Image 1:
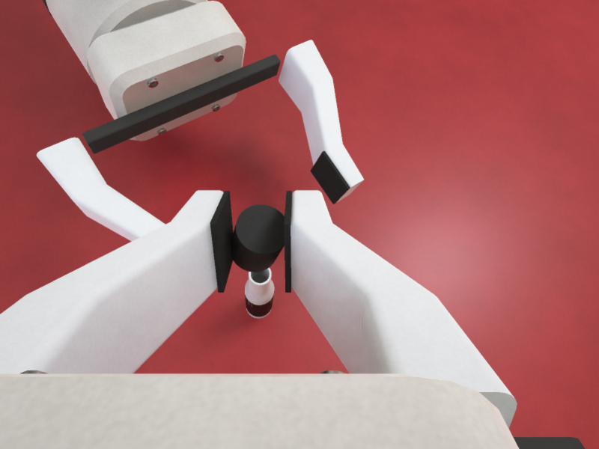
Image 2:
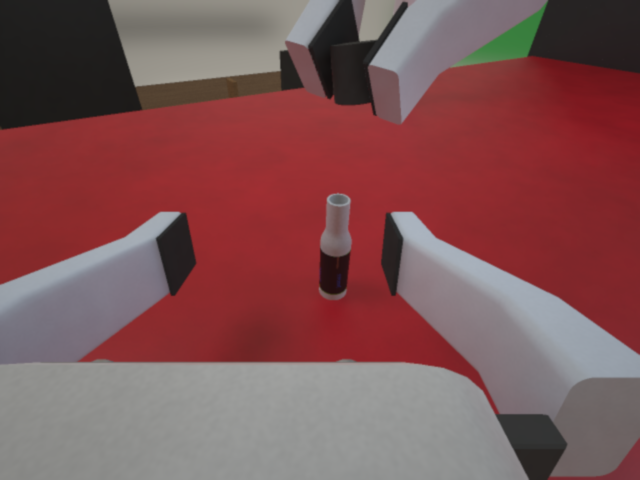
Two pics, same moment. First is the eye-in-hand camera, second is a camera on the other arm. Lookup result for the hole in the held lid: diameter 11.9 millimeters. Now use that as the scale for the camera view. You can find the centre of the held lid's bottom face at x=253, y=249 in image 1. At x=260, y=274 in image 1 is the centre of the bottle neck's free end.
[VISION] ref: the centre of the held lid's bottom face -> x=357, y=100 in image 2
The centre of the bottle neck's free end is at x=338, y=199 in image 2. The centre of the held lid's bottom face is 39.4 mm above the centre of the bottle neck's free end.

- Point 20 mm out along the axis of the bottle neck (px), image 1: x=260, y=257
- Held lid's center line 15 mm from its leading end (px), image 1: x=261, y=231
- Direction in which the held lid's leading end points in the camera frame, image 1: [-0.26, 0.42, 0.87]
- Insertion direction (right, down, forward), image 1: [-0.10, 0.43, 0.90]
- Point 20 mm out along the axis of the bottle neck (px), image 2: x=341, y=154
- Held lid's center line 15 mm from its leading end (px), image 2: x=355, y=51
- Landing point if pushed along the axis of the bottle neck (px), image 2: x=349, y=197
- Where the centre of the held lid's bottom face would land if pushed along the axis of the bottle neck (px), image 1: x=254, y=283
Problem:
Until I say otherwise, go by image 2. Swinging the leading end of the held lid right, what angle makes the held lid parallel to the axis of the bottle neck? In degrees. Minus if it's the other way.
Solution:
-8
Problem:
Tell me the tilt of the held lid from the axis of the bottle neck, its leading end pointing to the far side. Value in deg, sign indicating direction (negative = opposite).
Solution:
-5
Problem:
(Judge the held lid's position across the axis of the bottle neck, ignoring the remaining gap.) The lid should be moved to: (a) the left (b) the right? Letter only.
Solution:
a
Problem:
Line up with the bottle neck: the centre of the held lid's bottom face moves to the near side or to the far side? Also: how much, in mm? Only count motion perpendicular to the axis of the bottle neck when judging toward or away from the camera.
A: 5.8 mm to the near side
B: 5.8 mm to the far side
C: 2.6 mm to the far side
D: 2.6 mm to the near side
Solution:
D
